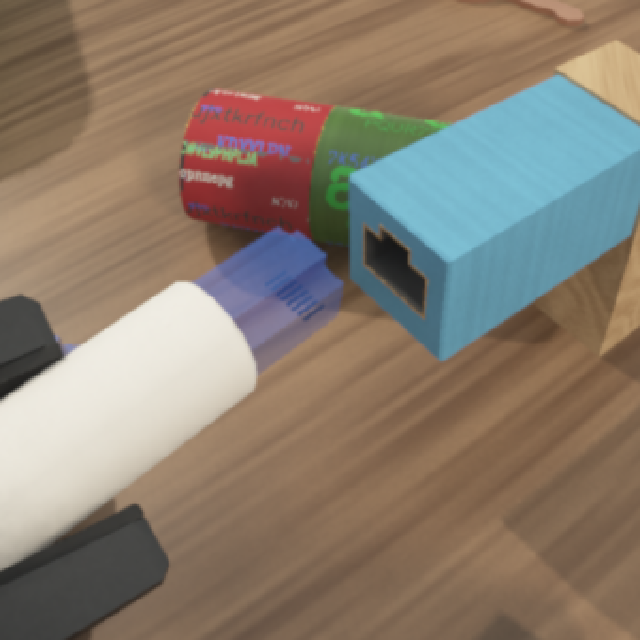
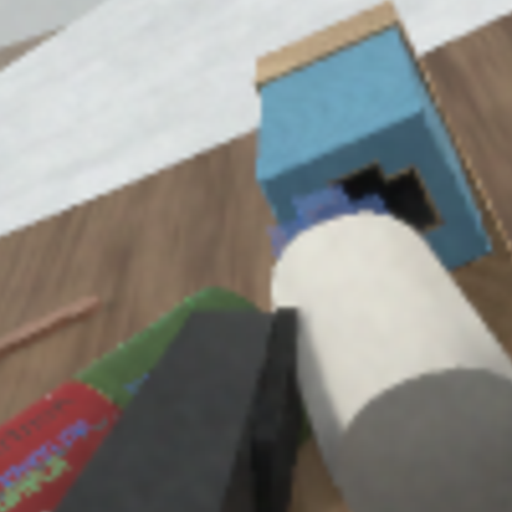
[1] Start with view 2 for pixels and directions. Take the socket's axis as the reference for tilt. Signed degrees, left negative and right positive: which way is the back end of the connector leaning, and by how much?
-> +7°
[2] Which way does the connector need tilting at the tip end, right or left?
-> Right
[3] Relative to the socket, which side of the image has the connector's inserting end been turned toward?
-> Left
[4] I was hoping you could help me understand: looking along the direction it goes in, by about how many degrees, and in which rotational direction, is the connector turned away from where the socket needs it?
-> 9° clockwise
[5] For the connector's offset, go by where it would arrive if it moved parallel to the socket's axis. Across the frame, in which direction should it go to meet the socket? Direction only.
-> right
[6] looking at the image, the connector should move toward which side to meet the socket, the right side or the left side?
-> the right side
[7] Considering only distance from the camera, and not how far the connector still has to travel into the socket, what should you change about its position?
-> Move it farther from the camera
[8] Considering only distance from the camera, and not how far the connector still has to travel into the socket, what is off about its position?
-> It is too close to the camera
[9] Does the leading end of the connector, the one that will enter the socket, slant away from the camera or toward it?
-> away
